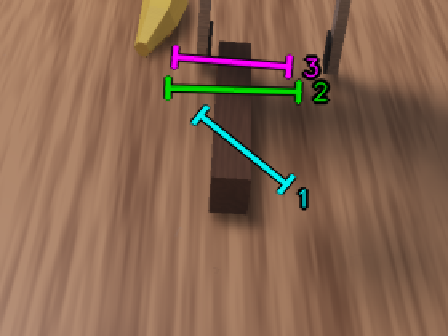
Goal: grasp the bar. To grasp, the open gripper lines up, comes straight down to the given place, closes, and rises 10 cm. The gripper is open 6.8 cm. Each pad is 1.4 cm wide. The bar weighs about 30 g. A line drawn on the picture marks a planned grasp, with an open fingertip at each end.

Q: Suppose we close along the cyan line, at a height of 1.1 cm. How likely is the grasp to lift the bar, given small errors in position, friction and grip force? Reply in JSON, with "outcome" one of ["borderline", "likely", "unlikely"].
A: {"outcome": "likely"}
